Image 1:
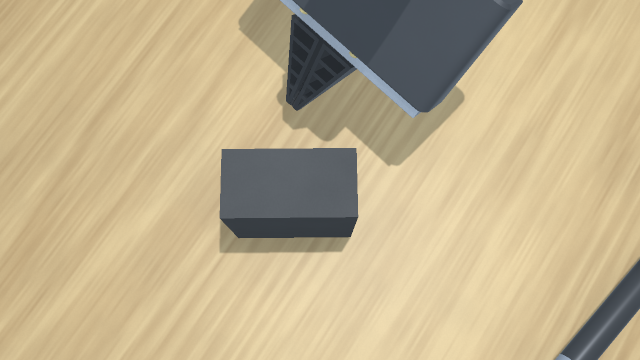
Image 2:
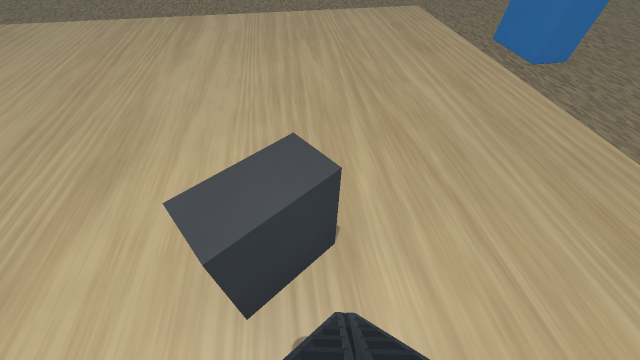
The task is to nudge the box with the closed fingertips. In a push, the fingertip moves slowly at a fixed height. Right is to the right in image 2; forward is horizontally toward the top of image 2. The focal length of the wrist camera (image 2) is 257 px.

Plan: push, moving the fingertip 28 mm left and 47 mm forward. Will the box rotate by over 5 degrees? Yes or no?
Yes
